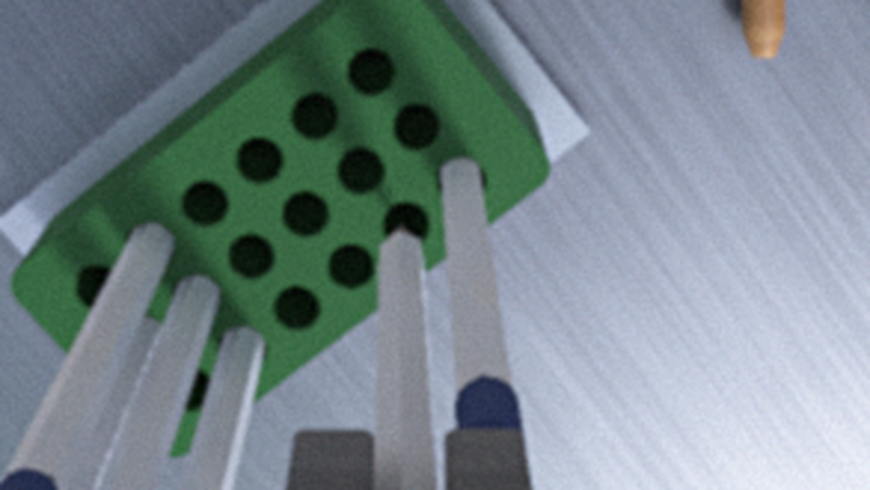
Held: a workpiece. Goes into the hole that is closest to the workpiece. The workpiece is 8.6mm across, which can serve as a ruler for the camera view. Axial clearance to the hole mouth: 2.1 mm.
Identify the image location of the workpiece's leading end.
[400, 229]

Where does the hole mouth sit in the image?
[405, 224]

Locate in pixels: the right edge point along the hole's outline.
[429, 224]

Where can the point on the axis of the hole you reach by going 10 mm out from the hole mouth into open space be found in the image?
[405, 240]

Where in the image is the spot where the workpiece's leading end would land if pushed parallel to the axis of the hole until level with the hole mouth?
[401, 226]

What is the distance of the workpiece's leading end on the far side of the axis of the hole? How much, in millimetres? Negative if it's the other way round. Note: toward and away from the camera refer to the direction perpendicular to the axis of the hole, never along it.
0.4

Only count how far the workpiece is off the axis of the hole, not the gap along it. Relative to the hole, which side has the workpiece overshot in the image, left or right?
Left

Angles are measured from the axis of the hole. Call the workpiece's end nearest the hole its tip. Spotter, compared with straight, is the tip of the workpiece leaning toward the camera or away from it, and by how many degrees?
Away from the camera, 3°

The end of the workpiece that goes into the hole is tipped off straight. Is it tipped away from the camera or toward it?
away
